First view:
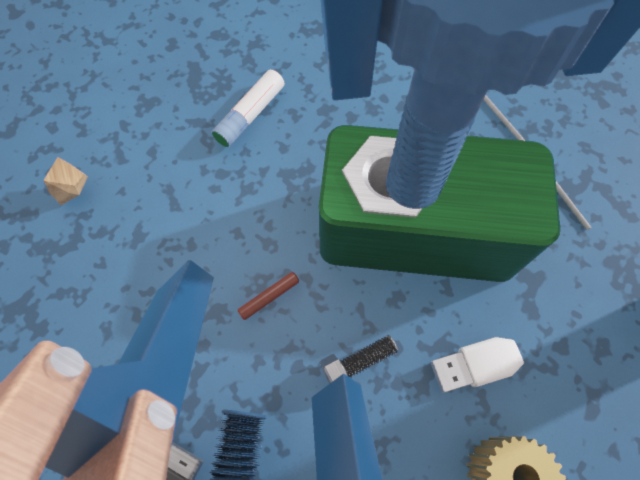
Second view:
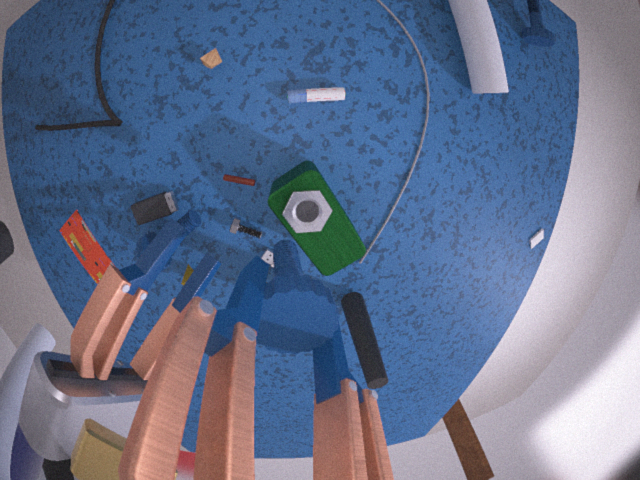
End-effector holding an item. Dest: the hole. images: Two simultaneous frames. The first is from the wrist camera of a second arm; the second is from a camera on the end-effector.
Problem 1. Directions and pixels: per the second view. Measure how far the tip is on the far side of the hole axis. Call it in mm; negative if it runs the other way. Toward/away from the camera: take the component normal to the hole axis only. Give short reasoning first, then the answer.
The second view: tip at (285,250), hole at (307,212)
The first view: tip at (412,186), hole at (392,173)
Let g be the gap along the axis, d the offset away from the second view's camera, and s the offset to the right in the second view
s ≈ -16.4 mm
In the second view it looks 20.7 mm out along the axis: 0.37 g + 0.92 d + 0.11 s = 20.7
In the first view it looks -2.1 mm out along the axis: 0.53 g - 0.31 d + 0.79 s = -2.1
Solving: g = 28.2 mm, d = 13.1 mm
Answer: +13.1
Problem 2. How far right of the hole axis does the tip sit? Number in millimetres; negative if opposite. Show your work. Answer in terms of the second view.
Tip at (285,250), hole at (307,212)
Gap along the axis ≈ 28.2 mm
Pushed straight in, it lands at (285,230)
Its miss has a component of 22.8 px left
Scale that way ≈ 1.39 px/mm
Offset = 22.8 / 1.39 = 16.4 mm
Answer: -16.4
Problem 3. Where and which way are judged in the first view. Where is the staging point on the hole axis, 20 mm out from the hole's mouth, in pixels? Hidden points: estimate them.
(401,140)
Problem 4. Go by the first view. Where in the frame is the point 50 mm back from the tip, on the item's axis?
(464,39)
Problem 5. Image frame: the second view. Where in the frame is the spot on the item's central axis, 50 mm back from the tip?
(291,300)
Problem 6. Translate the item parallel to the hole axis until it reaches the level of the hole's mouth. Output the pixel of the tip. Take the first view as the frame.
(398,227)
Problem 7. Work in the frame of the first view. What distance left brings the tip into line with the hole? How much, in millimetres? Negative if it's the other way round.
+7.2
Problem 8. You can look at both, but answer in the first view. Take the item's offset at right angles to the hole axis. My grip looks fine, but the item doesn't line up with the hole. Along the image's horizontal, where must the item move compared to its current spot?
To the left of it.
